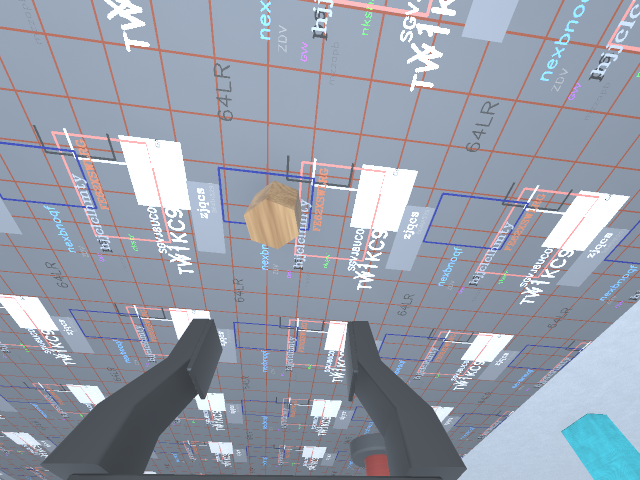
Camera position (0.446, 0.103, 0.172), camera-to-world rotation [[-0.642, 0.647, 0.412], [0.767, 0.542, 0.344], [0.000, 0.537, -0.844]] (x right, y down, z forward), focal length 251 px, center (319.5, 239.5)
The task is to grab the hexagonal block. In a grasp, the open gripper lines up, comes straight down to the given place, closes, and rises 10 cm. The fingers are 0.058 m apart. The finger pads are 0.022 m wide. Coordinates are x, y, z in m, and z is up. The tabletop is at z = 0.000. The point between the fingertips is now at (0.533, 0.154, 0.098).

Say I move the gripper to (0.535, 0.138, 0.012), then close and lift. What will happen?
It's held firmly, and lifts cleanly.
